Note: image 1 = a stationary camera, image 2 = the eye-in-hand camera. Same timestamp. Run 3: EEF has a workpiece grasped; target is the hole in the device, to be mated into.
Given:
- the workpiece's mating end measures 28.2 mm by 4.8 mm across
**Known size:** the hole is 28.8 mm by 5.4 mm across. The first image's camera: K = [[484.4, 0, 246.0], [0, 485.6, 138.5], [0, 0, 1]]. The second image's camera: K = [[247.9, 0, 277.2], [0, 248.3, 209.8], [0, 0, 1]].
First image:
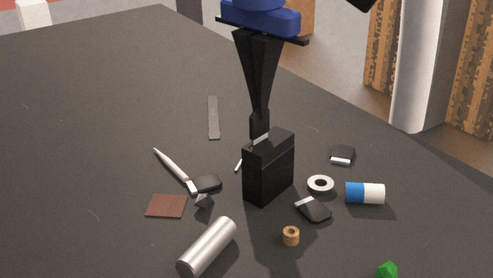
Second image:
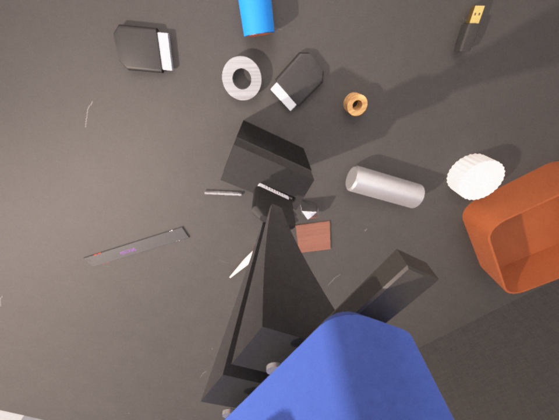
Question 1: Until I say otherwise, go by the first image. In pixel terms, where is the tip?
(259, 140)

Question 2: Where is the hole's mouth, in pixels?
(256, 143)

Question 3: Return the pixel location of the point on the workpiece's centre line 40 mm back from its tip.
(259, 112)

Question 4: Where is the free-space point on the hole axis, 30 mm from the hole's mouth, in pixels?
(256, 122)

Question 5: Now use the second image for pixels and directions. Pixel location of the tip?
(273, 191)

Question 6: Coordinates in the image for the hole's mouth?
(280, 194)

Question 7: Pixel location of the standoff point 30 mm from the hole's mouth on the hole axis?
(281, 213)

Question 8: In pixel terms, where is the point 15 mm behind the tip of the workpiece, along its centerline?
(273, 200)

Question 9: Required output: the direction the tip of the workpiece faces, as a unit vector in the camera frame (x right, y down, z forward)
[-0.03, -0.53, 0.85]

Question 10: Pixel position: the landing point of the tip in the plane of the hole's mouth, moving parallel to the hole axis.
(273, 191)

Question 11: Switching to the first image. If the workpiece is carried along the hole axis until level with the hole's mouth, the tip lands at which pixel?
(259, 141)

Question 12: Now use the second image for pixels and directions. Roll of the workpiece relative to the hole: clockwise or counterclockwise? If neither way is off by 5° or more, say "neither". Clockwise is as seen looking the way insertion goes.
neither

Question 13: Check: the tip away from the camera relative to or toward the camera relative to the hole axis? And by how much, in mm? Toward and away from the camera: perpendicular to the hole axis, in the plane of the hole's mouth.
Toward, 3.2 mm

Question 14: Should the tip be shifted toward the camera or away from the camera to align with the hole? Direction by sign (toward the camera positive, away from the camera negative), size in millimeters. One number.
-3.2

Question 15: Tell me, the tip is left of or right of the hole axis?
Left
